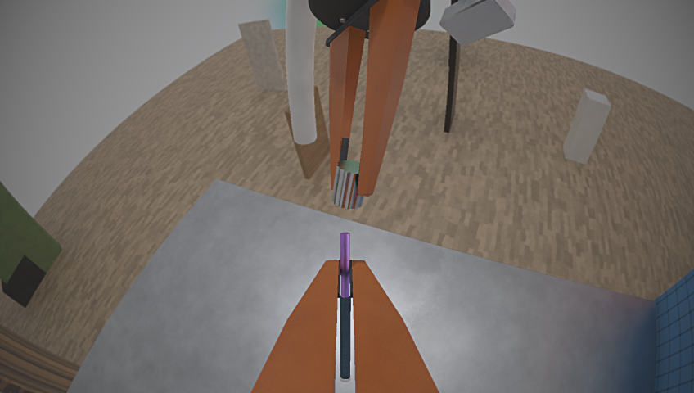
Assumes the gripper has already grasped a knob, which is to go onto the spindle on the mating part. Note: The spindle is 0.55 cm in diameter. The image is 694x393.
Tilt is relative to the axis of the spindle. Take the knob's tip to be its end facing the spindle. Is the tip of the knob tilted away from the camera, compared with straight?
Yes
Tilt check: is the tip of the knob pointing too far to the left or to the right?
left
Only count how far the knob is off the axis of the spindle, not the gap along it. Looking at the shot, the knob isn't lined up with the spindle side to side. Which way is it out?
Right
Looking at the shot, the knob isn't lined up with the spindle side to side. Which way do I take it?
Left
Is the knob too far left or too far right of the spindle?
right
